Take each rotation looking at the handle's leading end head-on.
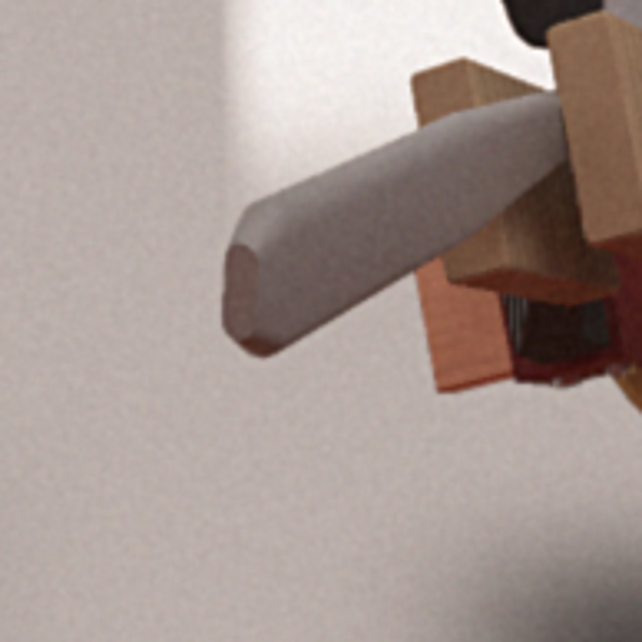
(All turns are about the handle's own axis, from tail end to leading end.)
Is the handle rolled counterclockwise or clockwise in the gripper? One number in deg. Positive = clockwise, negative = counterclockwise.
24
